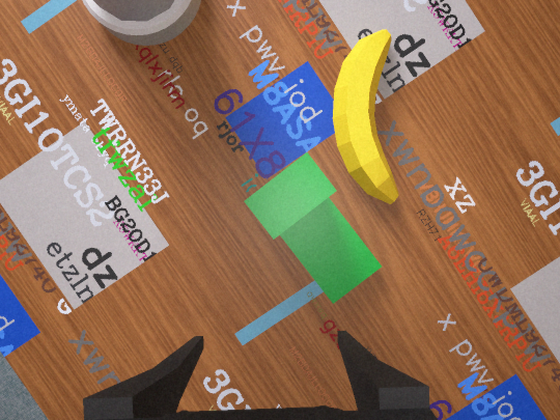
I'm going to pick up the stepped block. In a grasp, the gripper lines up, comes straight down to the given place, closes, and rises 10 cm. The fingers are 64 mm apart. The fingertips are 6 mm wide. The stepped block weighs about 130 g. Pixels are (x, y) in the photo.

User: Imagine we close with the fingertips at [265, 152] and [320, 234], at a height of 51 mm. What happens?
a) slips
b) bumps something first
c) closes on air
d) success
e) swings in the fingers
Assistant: d
